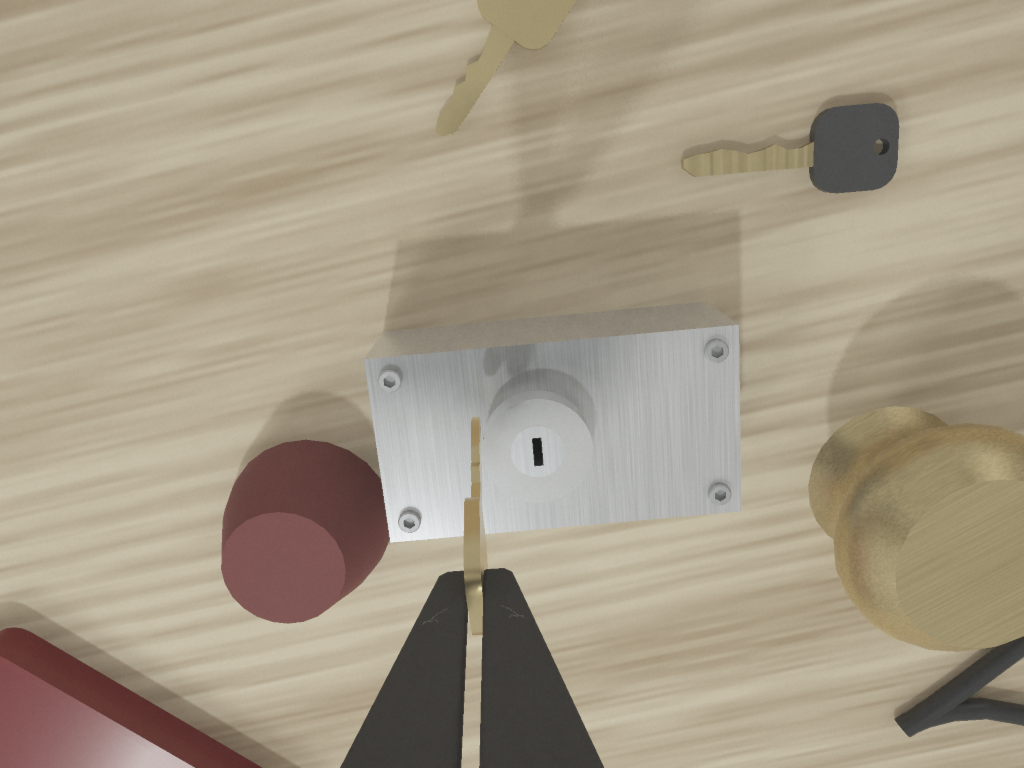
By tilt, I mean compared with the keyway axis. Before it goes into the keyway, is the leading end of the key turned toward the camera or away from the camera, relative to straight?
toward
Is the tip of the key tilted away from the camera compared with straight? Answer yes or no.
no
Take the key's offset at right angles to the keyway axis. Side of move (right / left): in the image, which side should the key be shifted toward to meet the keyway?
Right
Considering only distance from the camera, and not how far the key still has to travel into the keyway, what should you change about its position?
Move it farther from the camera
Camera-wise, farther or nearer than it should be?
Nearer
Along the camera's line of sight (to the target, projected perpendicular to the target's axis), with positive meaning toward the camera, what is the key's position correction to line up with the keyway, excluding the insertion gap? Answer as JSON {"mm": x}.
{"mm": -10}
